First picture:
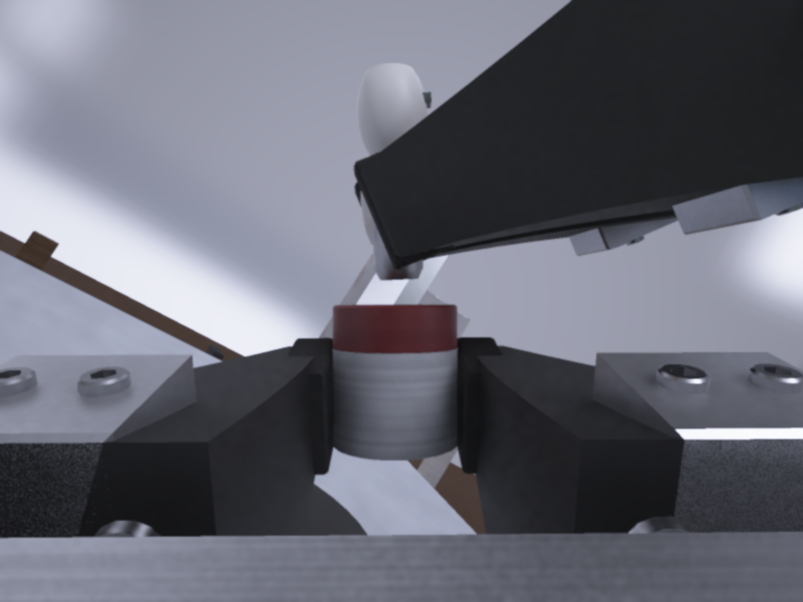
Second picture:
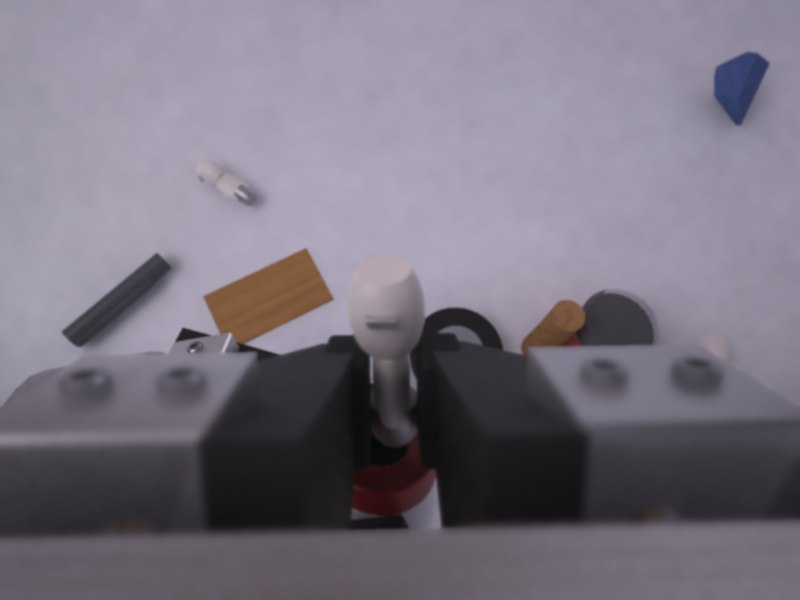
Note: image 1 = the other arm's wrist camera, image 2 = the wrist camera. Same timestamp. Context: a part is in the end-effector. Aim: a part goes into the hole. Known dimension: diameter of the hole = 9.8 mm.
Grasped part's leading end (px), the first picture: (399, 279)
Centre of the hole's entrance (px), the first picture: (394, 304)
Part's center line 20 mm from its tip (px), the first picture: (394, 166)
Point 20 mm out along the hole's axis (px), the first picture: (394, 189)
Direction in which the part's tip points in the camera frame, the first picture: [0.04, 1.00, 0.04]
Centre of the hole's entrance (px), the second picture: (382, 444)
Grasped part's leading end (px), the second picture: (395, 433)
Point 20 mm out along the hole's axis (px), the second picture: (380, 371)
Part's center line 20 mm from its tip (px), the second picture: (389, 352)
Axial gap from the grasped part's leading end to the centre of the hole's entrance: 4.5 mm
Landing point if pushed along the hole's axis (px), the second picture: (395, 448)
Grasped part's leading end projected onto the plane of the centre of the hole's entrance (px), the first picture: (399, 304)
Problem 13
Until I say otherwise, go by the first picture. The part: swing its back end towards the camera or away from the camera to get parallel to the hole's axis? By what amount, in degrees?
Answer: 3° away
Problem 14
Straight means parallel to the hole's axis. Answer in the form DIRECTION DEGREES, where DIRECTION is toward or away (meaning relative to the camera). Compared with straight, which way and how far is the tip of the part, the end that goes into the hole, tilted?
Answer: away 3
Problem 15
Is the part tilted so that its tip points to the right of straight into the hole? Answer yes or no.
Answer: yes
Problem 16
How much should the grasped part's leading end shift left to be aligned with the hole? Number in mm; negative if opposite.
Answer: 0.8
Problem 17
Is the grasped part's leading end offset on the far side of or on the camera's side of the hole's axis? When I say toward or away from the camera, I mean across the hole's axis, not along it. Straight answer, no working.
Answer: Far side
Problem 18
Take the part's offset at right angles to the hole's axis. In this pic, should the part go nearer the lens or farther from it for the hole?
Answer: Nearer
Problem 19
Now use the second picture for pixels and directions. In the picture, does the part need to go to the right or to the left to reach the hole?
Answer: It needs to go to the left.
